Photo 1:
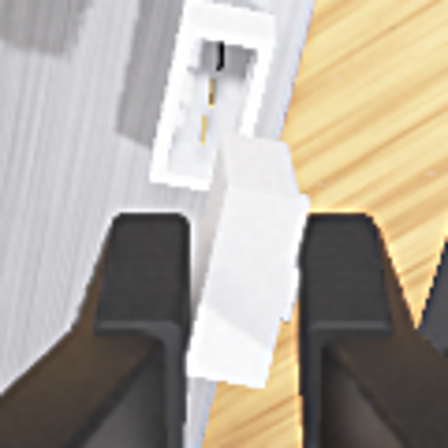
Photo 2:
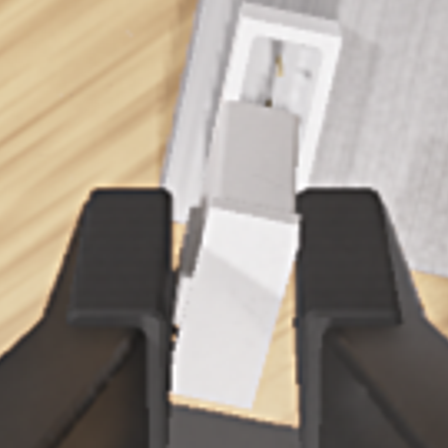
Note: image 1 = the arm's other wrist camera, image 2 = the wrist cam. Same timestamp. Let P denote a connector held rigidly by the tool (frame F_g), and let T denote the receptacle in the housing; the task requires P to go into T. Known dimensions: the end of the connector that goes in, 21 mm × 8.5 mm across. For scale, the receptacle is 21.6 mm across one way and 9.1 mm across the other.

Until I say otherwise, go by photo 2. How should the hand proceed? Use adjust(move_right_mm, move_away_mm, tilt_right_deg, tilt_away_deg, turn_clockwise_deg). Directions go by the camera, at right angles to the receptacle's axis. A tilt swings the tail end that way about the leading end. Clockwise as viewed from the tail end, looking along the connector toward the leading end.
adjust(3.7, 1.0, 3, -12, -1)
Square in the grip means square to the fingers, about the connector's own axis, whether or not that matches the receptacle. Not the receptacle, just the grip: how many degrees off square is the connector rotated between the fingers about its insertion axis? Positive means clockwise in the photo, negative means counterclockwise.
12.3°
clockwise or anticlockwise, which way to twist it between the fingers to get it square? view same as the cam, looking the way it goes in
anticlockwise
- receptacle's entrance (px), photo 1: (211, 111)
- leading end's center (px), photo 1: (237, 216)
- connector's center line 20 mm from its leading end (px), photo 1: (244, 276)
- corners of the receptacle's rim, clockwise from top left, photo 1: (194, 35), (260, 48), (227, 184), (163, 172)
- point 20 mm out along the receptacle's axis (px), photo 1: (208, 185)
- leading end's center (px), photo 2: (241, 186)
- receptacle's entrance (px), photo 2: (270, 123)
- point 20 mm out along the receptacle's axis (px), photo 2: (273, 176)
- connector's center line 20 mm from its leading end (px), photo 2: (233, 290)
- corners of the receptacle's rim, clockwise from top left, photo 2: (253, 33), (325, 48), (287, 211), (216, 196)
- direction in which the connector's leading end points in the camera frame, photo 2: [0.05, -0.47, 0.88]
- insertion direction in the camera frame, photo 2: [0.00, -0.27, 0.96]
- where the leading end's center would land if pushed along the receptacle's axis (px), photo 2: (240, 116)
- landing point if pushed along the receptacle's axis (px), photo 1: (238, 117)
